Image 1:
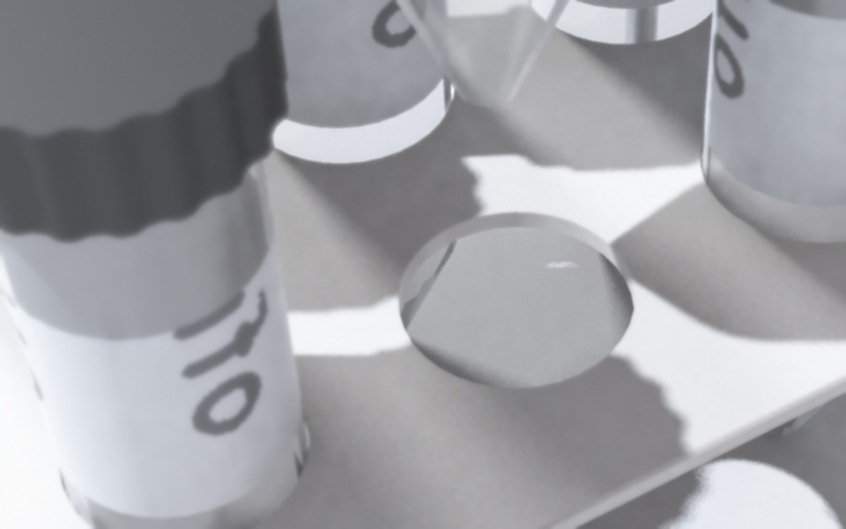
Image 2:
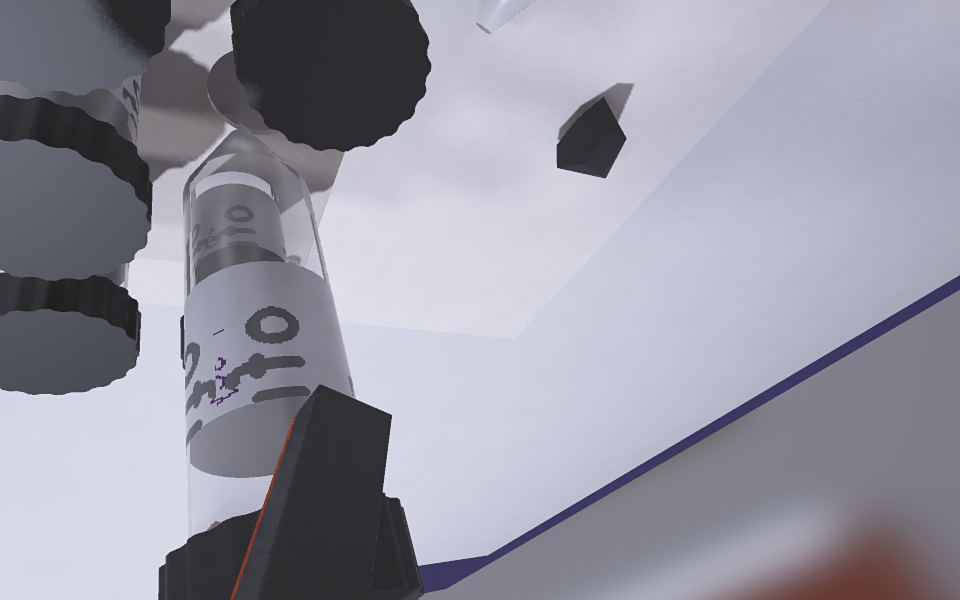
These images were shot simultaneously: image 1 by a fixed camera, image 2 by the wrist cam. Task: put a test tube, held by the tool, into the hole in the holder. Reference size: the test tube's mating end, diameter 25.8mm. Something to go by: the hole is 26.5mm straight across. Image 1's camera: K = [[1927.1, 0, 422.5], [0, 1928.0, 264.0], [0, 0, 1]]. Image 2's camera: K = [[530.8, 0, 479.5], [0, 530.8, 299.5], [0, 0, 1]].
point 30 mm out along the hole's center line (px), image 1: [511, 96]
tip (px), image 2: [242, 140]
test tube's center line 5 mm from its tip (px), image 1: [486, 49]
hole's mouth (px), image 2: [259, 93]
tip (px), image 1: [487, 85]
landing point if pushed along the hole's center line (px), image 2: [235, 84]
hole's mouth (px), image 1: [516, 296]
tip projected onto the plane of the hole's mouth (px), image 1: [494, 256]
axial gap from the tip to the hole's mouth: 26 mm
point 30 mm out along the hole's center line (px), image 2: [270, 158]
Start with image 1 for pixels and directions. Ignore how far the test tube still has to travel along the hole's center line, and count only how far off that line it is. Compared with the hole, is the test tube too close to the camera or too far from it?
Too far
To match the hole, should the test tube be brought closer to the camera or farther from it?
Closer
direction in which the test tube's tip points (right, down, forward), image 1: [0.05, 0.68, 0.73]
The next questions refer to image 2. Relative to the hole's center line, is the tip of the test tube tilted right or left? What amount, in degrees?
0.0 degrees
